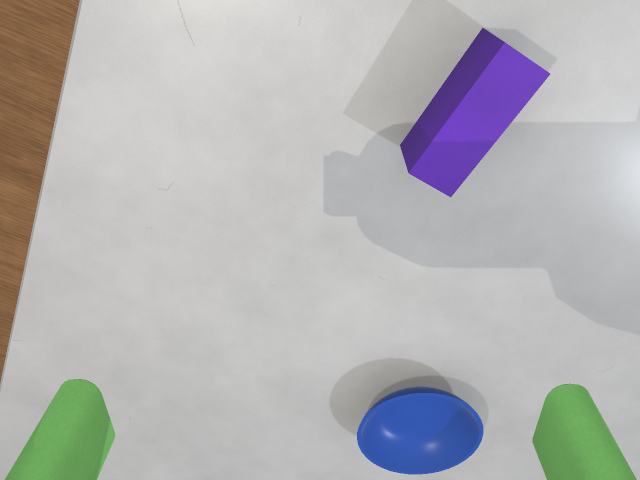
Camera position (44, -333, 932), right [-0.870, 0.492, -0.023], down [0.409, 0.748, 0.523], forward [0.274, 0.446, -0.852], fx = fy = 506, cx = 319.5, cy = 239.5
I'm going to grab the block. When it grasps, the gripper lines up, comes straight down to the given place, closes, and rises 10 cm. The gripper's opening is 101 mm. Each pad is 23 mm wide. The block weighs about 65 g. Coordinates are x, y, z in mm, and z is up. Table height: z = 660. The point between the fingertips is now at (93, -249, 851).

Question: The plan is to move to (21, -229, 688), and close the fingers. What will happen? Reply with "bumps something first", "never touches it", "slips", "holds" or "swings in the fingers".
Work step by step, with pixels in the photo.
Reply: Open fingertips: (372, 120) and (580, 119)
Their height above the table: 28 mm
Way in: clear.
The fingers overlap it by 10 mm from their tips.
Width at the pads: 34 mm
Once gripped, the pads press on it head-on.
Weight: about 65 g
Center of mass: (466, 113), 0 mm horizontally from the middle of where it's gripped
The pads can hold that.
Answer: holds
